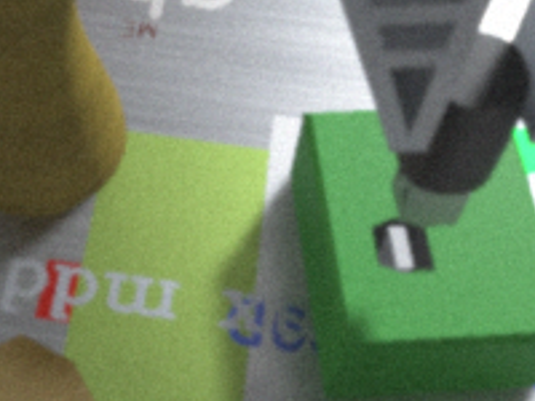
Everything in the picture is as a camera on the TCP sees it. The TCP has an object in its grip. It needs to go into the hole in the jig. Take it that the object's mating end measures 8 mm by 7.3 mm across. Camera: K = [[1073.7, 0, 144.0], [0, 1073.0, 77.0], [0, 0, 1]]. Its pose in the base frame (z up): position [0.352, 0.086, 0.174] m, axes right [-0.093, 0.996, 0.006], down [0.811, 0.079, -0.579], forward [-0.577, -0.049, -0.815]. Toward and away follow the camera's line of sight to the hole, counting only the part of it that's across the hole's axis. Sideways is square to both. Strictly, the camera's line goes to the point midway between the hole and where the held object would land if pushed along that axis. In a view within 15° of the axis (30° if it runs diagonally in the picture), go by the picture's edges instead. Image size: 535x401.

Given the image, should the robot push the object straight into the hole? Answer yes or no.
Yes. It's lined up and straight, so guide it straight in.
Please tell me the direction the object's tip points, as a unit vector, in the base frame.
[0.00, 0.00, -1.00]
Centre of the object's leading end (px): (421, 201)
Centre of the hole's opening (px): (402, 244)
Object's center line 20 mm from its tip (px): (457, 120)
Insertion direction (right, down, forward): [-0.01, 0.58, 0.82]
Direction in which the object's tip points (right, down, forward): [-0.01, 0.58, 0.82]
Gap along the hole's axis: 12.9 mm
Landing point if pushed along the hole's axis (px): (402, 244)
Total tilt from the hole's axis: 0°
